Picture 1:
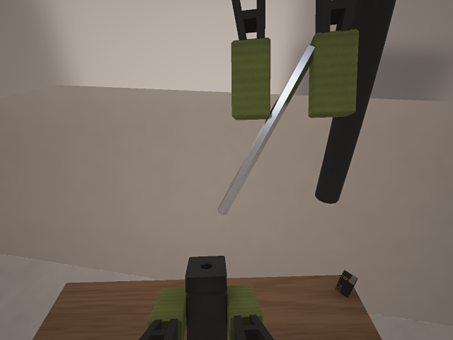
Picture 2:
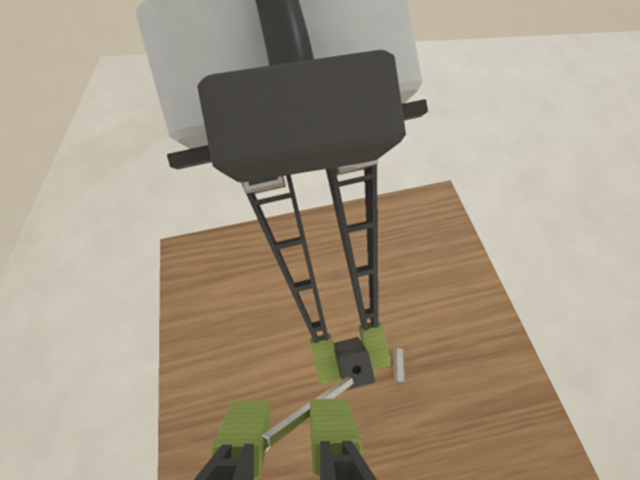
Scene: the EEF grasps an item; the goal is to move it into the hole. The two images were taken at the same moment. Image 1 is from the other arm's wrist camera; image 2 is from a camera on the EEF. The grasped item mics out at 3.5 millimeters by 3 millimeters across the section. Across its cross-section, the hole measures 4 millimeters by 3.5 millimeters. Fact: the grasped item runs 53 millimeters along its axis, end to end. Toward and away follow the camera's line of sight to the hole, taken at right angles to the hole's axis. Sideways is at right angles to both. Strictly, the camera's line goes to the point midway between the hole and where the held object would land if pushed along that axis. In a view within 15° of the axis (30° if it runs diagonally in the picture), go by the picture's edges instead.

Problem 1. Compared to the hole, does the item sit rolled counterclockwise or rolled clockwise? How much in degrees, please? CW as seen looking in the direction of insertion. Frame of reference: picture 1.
Unclear from this view: probably between 4° clockwise and 24° counterclockwise. A closer look or another angle would help.
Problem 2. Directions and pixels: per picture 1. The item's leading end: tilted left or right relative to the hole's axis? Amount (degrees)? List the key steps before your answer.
Leading end at x=221, y=212
50 mm back along its center line: x=306, y=58
If it were straight, that would be at x=219, y=48
The difference has a component of 78.7 px right
At about 3.53 px/mm, that's 78.7 / 3.53 = 22.3 mm
Its rear end leans asin(22.3 / 50) = 26° that way, so its leading end points left
Answer: left, 26°
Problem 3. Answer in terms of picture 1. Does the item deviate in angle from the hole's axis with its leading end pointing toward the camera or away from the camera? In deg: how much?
away, 14°
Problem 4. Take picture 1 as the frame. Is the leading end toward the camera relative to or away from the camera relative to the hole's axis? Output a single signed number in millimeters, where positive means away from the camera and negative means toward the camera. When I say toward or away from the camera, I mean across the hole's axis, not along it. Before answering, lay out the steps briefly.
Picture 1: leading end at x=221, y=212, hole at x=206, y=265
Picture 2: leading end at x=349, y=381, hole at x=356, y=370
Let g be the gap along the axis, d the offset away from picture 1's camera, and s the offset to the right in picture 1
s ≈ 5.3 mm
In picture 1 it looks 15.6 mm out along the axis: 0.88 g + 0.47 d - 0.02 s = 15.6
In picture 2 it looks 2.2 mm out along the axis: 0.37 g + 0.91 d - 0.18 s = 2.2
Solving: g = 20.4 mm, d = -4.8 mm
Answer: -4.8
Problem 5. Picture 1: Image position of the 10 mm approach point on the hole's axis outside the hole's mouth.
x=206, y=237
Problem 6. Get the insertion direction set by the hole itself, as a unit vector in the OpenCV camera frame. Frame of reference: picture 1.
[0.01, 1.00, 0.10]
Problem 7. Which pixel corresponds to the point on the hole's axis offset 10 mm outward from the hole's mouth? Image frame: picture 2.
x=361, y=379
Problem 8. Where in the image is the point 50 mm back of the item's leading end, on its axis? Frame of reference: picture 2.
x=271, y=438
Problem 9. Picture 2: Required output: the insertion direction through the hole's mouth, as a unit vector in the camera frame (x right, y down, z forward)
[-0.06, 0.03, 1.00]
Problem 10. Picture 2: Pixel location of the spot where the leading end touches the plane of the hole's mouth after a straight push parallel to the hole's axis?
x=342, y=362
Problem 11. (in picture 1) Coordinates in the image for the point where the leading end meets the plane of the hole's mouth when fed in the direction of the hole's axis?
x=222, y=272
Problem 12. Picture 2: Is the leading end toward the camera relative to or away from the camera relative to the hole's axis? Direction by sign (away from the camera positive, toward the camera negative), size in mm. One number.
-5.6
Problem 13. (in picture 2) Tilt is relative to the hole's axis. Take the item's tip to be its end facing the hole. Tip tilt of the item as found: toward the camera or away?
As found, the tip is tilted 18° away from the camera.
